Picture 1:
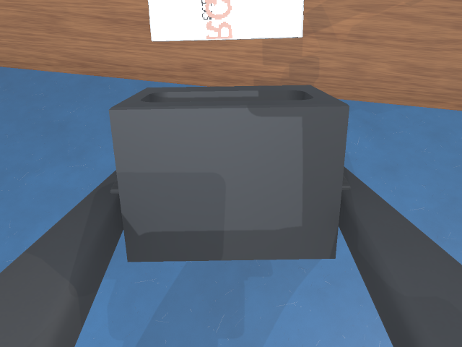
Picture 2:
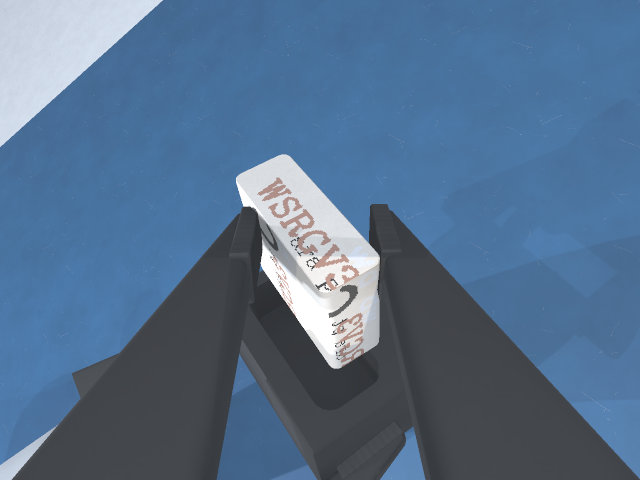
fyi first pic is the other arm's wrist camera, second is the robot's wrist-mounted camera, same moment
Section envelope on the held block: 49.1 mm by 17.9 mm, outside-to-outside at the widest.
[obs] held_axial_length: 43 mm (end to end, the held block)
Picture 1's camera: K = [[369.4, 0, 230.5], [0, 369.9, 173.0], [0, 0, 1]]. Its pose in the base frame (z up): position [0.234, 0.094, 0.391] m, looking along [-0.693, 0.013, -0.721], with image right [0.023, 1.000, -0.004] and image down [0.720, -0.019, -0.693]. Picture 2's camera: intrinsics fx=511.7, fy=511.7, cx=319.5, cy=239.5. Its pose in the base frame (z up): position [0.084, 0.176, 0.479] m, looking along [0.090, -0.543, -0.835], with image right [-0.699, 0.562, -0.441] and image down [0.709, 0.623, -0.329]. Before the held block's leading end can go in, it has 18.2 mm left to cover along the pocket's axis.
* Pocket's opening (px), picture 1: (227, 95)
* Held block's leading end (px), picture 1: (227, 39)
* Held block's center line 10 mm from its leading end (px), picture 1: (226, 7)
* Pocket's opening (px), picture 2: (310, 332)
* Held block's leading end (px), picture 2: (316, 300)
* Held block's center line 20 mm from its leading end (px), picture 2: (310, 265)
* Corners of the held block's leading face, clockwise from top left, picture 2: (258, 263), (302, 240), (382, 341), (334, 372)
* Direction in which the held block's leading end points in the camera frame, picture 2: [0.09, 0.62, 0.78]
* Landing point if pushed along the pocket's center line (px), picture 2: (321, 326)
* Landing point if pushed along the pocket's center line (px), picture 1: (228, 93)
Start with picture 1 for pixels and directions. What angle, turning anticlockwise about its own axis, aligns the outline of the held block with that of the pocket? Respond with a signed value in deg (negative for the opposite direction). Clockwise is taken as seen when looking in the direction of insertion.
+2
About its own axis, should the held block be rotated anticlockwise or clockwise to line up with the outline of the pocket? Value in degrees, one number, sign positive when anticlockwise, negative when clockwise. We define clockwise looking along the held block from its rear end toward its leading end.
+2
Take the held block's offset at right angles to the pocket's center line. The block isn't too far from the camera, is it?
Yes, it is.
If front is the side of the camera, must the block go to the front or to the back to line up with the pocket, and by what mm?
To the front, 4 mm.
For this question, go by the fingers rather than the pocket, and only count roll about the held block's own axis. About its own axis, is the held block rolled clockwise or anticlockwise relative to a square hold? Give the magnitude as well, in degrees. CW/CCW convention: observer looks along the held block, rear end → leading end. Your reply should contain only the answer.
31 degrees anticlockwise
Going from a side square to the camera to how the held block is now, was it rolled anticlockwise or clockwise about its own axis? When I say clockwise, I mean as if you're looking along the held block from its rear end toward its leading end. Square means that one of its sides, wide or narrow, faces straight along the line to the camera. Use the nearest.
Clockwise
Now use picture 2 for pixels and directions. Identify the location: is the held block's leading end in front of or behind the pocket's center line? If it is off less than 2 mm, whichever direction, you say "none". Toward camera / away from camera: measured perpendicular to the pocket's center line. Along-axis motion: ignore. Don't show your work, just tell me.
none
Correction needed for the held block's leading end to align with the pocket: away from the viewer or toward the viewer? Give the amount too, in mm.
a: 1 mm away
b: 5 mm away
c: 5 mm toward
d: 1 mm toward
d
